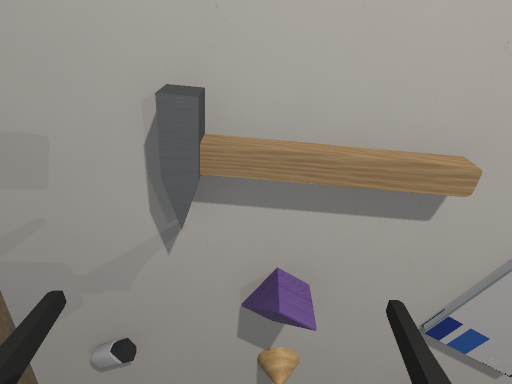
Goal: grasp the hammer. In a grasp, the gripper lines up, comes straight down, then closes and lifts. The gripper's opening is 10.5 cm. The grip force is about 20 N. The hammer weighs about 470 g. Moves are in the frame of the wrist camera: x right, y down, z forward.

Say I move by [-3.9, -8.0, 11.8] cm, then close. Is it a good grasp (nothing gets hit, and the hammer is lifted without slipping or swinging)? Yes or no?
Yes

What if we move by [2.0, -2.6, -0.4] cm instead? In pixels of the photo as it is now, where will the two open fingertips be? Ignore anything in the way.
[120, 217] and [456, 226]

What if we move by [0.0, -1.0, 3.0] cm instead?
[107, 248] and [357, 255]

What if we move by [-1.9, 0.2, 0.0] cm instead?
[6, 300] and [328, 310]

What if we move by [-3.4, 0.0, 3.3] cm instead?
[30, 271] and [275, 278]

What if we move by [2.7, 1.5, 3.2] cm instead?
[172, 307] and [420, 314]
